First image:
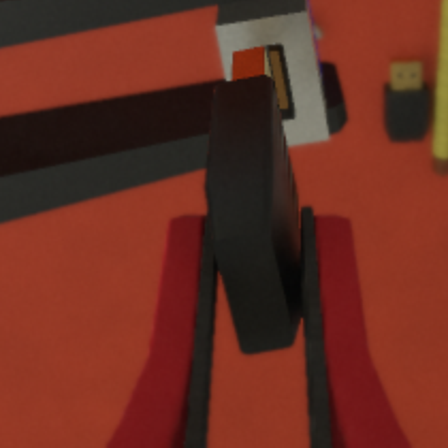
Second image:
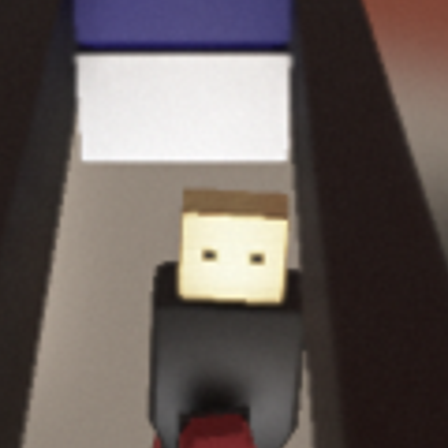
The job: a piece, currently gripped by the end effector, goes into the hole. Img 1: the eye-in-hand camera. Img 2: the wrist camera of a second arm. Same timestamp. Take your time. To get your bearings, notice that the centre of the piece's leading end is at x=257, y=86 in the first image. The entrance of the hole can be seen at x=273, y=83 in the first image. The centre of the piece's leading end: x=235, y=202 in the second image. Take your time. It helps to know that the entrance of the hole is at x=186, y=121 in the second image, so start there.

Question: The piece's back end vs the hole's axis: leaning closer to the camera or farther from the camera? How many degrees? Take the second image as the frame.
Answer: 0 deg
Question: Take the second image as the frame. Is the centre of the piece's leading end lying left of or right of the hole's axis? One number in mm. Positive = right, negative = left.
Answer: 5
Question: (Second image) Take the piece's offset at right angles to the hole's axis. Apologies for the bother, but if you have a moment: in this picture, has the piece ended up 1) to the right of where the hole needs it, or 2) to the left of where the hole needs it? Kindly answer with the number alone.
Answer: 1
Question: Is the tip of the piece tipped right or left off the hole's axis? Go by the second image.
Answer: Right
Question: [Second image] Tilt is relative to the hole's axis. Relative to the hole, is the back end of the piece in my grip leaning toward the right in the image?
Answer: No
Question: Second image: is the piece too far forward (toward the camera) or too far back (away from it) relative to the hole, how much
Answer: too far forward, 1 mm
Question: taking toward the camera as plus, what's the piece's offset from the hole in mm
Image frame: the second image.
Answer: +1 mm
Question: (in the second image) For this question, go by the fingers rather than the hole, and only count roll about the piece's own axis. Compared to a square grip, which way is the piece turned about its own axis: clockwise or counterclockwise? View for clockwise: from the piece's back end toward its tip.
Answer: Counterclockwise
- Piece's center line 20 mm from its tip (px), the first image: x=256, y=182
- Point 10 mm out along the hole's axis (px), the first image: x=273, y=120
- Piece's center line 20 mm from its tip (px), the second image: x=227, y=338
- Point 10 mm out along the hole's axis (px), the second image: x=187, y=194
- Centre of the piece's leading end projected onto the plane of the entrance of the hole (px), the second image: x=236, y=128
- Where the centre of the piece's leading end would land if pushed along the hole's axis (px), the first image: x=258, y=52
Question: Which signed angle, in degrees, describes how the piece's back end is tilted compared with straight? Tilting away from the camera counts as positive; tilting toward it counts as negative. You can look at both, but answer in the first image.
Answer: +3°
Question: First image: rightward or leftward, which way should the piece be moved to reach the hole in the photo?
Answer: rightward
